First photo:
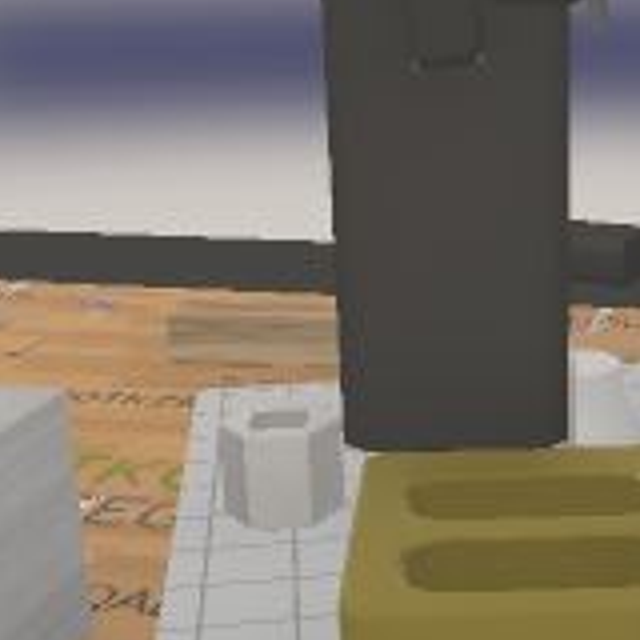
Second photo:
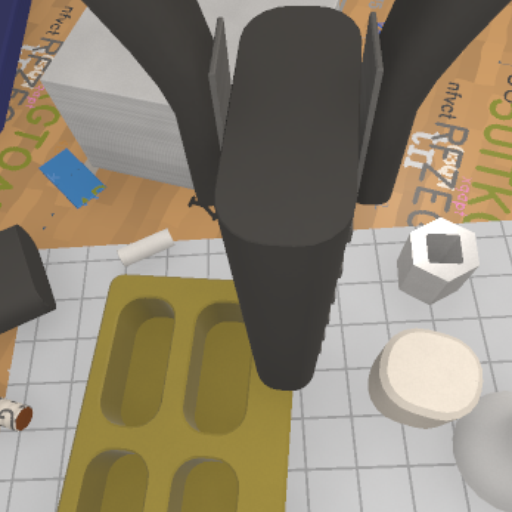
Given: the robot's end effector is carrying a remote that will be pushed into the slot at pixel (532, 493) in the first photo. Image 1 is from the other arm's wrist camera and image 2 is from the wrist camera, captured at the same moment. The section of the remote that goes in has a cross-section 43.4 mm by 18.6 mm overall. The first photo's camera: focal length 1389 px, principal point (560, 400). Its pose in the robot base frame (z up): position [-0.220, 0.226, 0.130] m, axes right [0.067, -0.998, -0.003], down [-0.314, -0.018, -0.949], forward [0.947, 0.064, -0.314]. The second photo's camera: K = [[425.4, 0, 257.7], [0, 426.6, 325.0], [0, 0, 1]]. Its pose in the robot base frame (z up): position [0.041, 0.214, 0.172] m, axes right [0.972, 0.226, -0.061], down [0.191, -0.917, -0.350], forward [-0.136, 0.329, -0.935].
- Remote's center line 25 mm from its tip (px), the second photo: (289, 295)
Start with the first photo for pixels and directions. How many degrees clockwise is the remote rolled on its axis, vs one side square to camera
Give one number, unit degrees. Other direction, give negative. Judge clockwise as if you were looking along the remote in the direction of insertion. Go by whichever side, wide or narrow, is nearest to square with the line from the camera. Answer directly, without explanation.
1
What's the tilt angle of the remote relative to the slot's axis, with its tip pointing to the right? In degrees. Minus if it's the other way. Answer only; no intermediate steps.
0
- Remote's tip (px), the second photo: (289, 326)
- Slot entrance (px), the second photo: (219, 363)
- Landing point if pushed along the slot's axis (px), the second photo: (288, 330)
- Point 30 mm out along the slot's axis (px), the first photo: (531, 333)
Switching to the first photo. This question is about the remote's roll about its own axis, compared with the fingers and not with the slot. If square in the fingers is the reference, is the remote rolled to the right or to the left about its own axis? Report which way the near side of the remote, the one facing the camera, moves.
Left
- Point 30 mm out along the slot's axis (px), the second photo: (202, 334)
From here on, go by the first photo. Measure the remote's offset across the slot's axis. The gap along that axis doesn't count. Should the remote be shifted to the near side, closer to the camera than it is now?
Yes
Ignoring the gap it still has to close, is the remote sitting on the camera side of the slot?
No
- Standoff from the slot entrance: 4 mm
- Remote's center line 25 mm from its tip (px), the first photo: (453, 309)
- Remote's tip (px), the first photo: (456, 434)
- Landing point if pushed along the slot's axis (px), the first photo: (457, 452)
